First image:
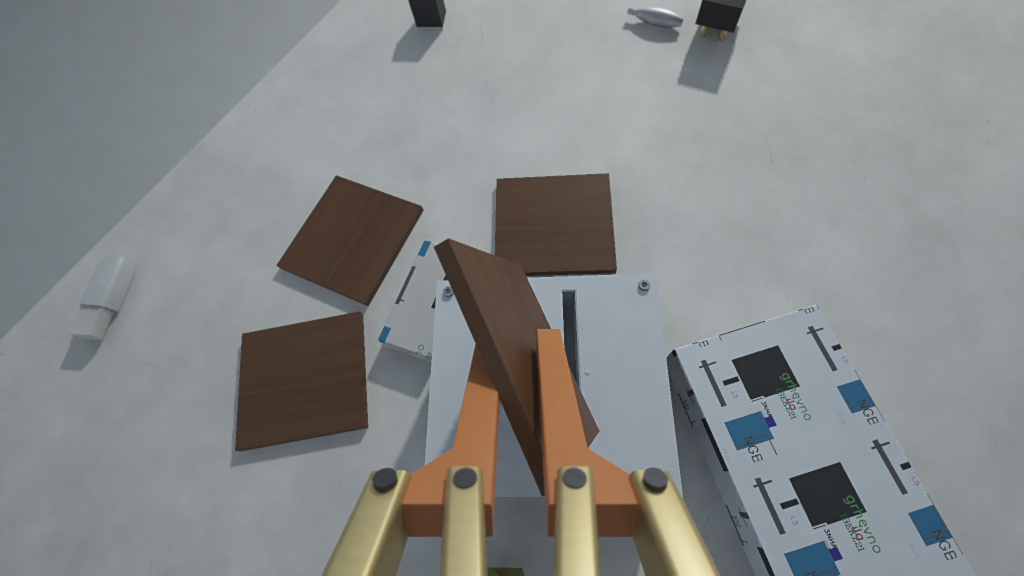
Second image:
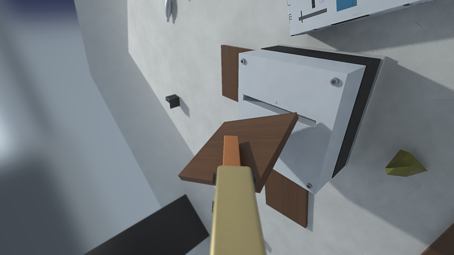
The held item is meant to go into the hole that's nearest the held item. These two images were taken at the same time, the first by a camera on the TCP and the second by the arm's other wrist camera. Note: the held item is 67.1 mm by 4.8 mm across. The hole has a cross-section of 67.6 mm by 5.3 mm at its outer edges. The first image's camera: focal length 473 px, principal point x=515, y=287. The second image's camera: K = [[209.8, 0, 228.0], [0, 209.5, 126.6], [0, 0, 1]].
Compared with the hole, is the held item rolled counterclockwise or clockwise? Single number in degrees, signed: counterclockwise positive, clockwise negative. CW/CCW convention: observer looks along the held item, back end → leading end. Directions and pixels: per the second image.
+22

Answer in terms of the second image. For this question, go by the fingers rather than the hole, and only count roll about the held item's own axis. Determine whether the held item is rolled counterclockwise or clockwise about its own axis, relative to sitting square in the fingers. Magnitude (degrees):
26° counterclockwise

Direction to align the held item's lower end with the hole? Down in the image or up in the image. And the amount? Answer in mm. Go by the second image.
1.5 mm up

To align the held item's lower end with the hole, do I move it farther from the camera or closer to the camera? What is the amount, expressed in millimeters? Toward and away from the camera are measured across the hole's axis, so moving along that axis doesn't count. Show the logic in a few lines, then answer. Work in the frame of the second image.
Leading end at x=256, y=119, hole at x=274, y=109
Gap along the axis ≈ 13.1 mm
Pushed straight in, it lands at x=267, y=114
Its miss has a component of 8.7 px farther from the camera
Scale that way ≈ 0.94 px/mm
Offset = 8.7 / 0.94 = 9.3 mm
So: 9.3 mm closer

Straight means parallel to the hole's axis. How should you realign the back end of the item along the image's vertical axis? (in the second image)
Tilt it up

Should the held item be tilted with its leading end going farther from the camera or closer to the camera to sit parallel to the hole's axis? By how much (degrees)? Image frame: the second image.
5° closer
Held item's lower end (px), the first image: x=553, y=347
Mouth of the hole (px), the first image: x=572, y=371
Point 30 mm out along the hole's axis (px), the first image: x=573, y=352
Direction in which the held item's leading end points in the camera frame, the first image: [0.32, 0.07, 0.95]
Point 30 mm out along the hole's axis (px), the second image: x=247, y=121
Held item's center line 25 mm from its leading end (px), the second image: x=241, y=141
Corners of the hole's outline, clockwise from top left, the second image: x=243, y=94, x=316, y=121, x=314, y=128, x=243, y=100
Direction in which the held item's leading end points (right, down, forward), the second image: [0.51, -0.62, 0.60]
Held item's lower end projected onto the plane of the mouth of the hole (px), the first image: x=553, y=356
